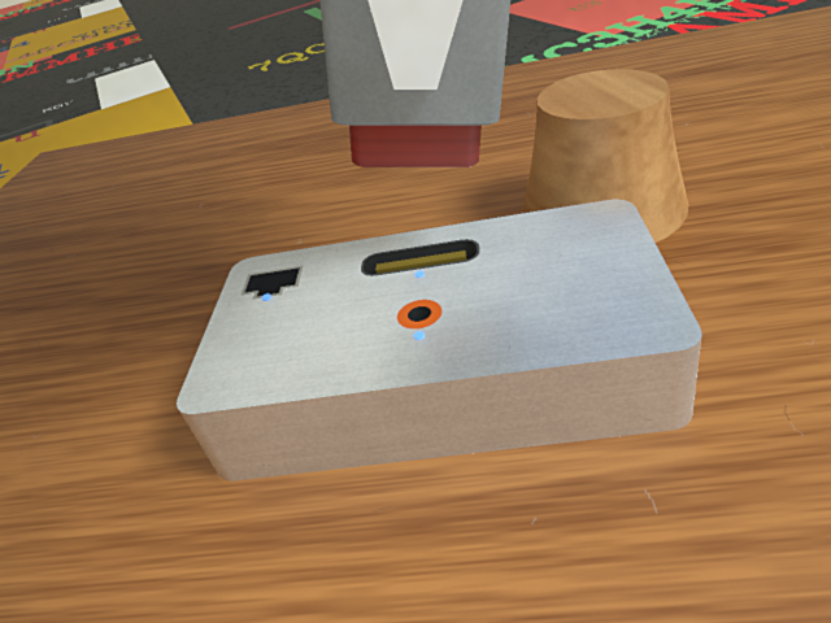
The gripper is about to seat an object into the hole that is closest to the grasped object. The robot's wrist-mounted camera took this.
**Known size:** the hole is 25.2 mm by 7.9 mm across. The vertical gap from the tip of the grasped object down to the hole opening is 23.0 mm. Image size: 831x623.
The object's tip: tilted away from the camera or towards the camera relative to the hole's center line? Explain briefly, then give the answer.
Tip at [415, 158]
10 mm back along its center line: [415, 109]
If it were straight, that would be at [405, 109]
The difference has a component of 1.8 px towards the camera
At about 1.95 px/mm, that's 1.8 / 1.95 = 0.9 mm
Its upper end leans asin(0.9 / 10) = 5° that way, so its tip points away from the camera
Final answer: away

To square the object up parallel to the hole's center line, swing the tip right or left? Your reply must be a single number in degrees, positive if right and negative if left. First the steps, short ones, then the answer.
Tip at [415, 158]
10 mm back along its center line: [415, 109]
If it were straight, that would be at [405, 109]
The difference has a component of 9.6 px right
At about 5.38 px/mm, that's 9.6 / 5.38 = 1.8 mm
Its upper end leans asin(1.8 / 10) = 10° that way, so its tip points left
Final answer: 10

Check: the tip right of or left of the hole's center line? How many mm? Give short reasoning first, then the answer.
Tip at [415, 158], hole at [419, 257]
Gap along the axis ≈ 23.0 mm
Pushed straight in, it lands at [435, 254]
Its miss has a component of 15.6 px right
Scale that way ≈ 4.58 px/mm
Offset = 15.6 / 4.58 = 3.4 mm
Final answer: 3.4 mm right
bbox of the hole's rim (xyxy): [363, 240, 477, 274]
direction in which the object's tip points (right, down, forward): [0.00, 0.74, 0.68]
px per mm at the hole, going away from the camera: 2.5
